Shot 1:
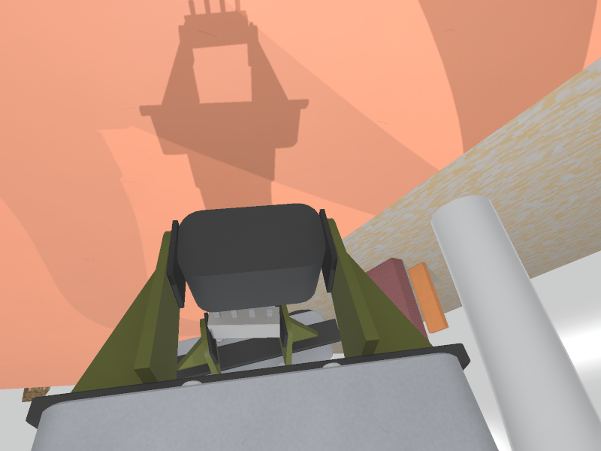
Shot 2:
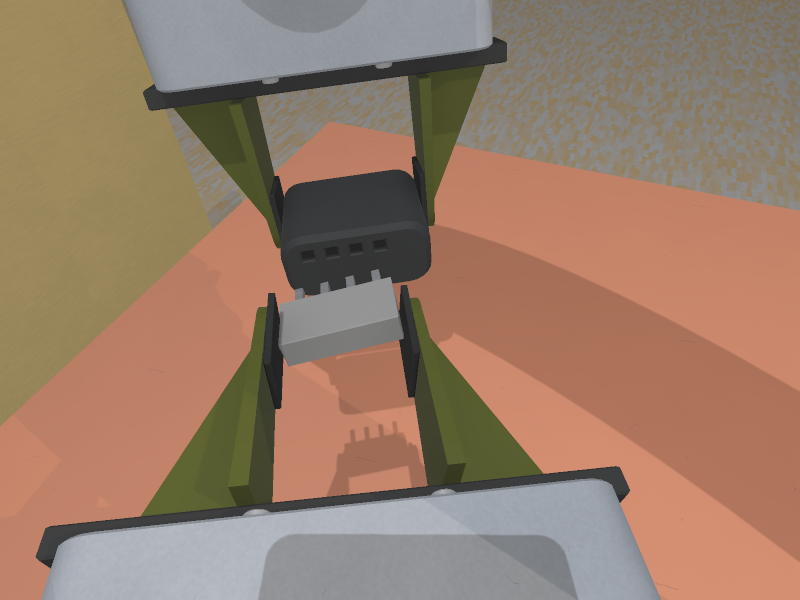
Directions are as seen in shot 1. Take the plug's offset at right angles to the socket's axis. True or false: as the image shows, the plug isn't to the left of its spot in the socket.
False
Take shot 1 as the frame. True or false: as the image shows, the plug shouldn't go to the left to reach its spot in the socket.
True
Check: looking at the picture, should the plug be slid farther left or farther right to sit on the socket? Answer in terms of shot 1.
Farther right
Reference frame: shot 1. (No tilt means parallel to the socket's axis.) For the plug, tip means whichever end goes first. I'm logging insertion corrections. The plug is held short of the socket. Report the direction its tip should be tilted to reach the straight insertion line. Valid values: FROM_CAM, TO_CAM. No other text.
TO_CAM
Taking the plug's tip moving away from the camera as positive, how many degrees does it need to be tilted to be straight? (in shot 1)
-3°
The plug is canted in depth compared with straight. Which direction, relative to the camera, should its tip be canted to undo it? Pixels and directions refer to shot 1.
Toward the camera
